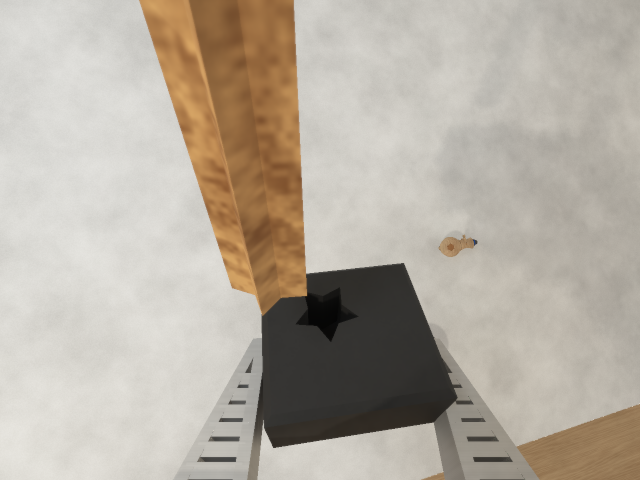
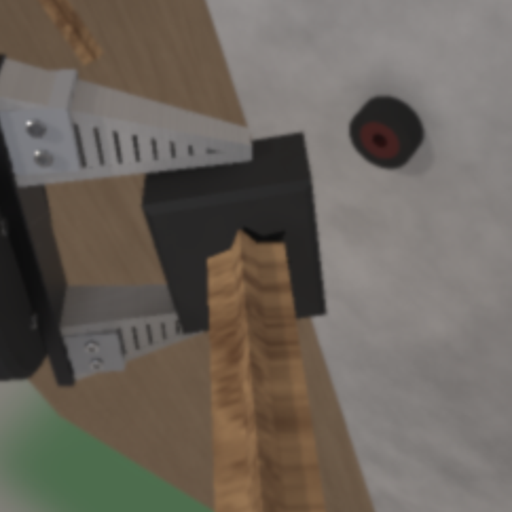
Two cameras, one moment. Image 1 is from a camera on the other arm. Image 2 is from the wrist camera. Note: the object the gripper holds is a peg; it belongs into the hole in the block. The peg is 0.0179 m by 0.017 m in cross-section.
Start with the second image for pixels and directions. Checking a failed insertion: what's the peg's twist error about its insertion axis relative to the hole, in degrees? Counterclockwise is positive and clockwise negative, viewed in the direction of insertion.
-15°
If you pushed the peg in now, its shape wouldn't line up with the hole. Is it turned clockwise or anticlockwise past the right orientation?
It's turned clockwise past it.
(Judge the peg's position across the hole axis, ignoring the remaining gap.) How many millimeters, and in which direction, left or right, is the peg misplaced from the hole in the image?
3.0 mm, left
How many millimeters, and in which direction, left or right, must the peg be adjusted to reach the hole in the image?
3.0 mm, right
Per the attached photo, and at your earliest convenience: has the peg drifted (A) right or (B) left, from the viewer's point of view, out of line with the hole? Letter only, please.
B
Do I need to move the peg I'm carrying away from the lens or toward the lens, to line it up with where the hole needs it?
I need to move it away from the lens.
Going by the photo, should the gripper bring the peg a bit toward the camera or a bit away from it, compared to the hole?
A bit away from the camera, 13.4 mm.
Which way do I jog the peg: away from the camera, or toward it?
away
